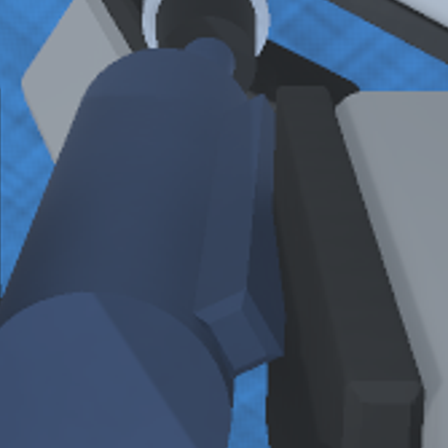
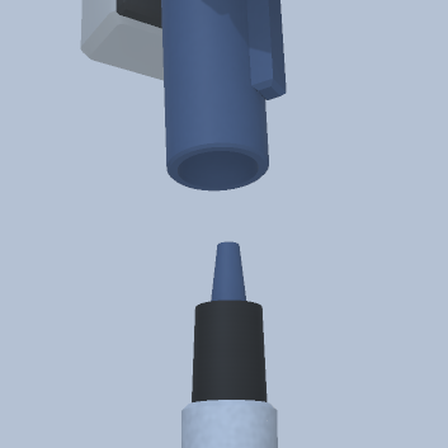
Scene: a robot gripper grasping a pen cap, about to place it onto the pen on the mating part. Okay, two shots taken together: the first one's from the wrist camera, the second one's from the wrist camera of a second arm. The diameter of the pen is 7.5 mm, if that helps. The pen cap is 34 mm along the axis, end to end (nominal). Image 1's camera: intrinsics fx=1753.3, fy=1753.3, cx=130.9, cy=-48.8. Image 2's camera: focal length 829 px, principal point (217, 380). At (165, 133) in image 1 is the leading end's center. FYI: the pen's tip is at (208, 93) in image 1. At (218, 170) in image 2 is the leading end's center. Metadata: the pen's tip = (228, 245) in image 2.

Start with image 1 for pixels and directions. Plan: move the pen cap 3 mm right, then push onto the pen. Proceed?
Not yet. Tilt the pen cap's rear end 4.0° right, pivoting on its leading end. Then make that move, and slide it straight on.
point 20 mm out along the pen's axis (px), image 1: (212, 210)
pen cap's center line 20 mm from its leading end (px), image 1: (132, 271)
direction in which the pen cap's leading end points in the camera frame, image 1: [0.10, -0.24, 0.97]
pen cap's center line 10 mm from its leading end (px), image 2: (214, 85)
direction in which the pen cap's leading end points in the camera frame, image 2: [0.04, 0.98, -0.20]
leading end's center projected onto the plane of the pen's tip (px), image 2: (218, 252)
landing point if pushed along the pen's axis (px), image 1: (167, 86)
